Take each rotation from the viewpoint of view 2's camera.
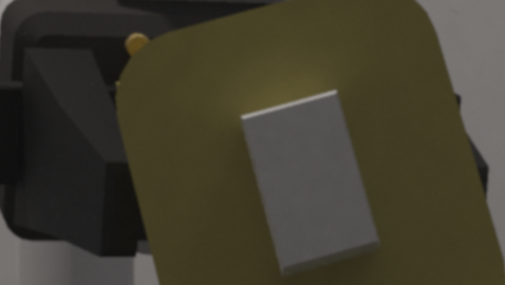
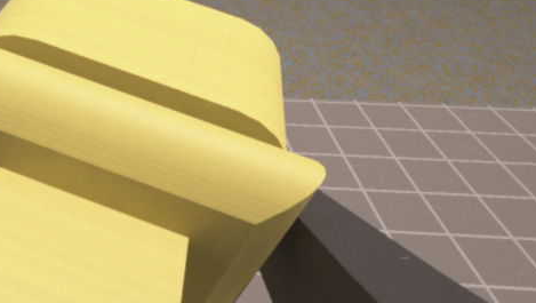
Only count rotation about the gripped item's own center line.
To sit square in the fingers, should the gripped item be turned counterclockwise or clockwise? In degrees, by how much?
14° counterclockwise
